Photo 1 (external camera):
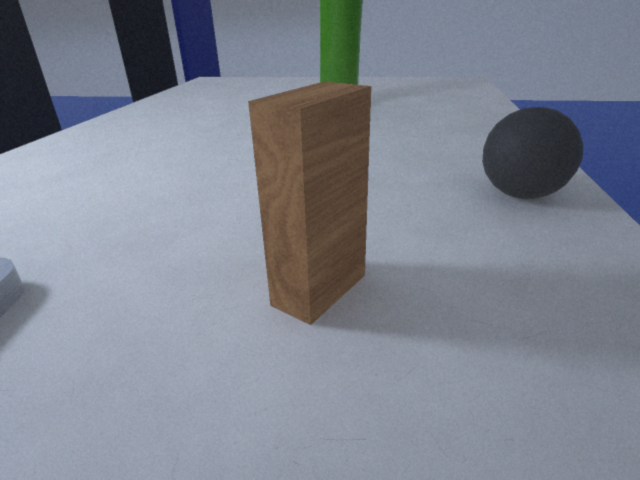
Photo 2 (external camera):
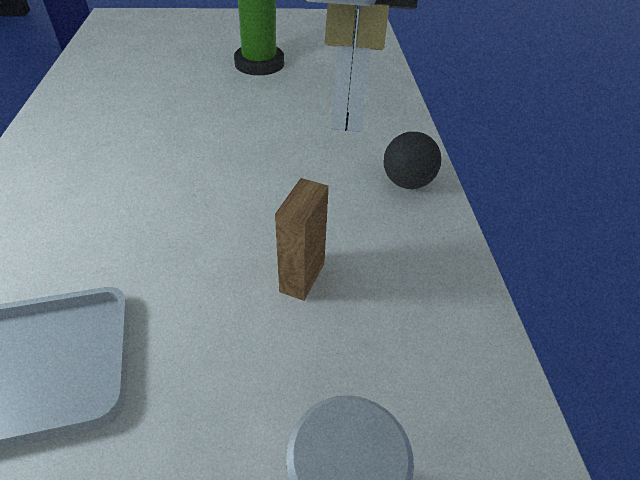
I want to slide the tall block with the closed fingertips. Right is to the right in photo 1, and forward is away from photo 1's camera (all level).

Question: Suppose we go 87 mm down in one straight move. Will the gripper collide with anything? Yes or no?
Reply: No
